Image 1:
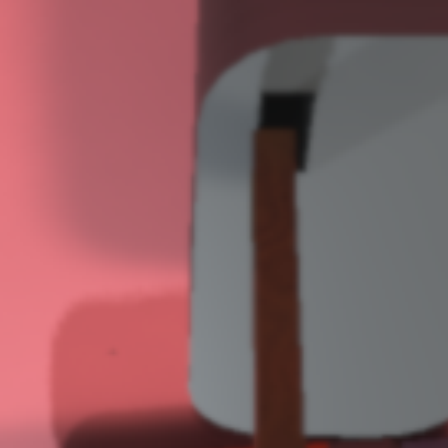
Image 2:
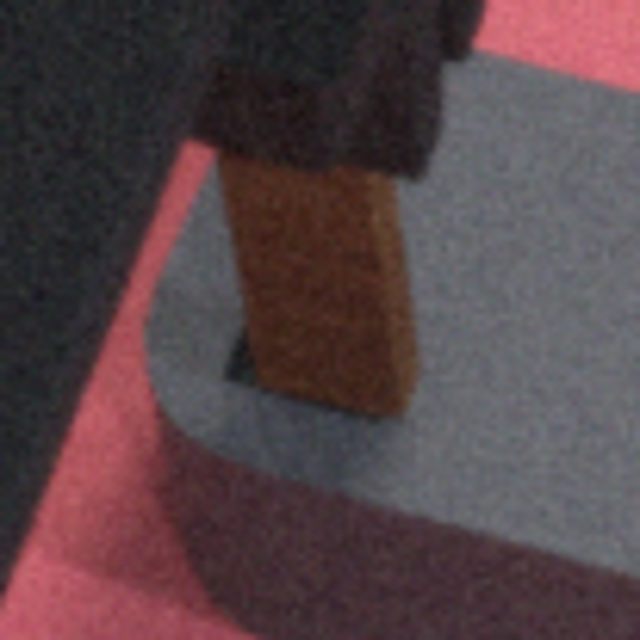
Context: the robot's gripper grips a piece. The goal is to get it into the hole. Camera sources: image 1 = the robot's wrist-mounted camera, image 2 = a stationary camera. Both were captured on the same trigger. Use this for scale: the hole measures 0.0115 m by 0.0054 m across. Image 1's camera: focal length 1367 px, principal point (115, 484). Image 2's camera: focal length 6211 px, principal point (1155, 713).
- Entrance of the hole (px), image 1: (283, 133)
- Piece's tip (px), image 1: (271, 165)
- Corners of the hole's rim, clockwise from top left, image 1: (260, 91), (317, 91), (305, 173), (253, 172)
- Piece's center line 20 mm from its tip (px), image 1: (275, 330)
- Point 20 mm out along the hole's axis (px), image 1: (289, 298)
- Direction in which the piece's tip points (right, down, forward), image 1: [0.03, -0.88, 0.47]
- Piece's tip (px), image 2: (340, 378)
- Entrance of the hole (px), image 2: (313, 370)
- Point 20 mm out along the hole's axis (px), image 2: (286, 212)
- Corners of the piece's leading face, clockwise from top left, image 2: (277, 336), (422, 370), (403, 420), (258, 386)
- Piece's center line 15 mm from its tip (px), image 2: (320, 260)
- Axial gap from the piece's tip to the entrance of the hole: 1.9 mm
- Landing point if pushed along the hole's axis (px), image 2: (342, 392)
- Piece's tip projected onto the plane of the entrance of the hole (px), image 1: (271, 150)

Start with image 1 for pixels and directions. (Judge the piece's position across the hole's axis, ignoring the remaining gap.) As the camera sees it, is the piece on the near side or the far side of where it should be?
the far side
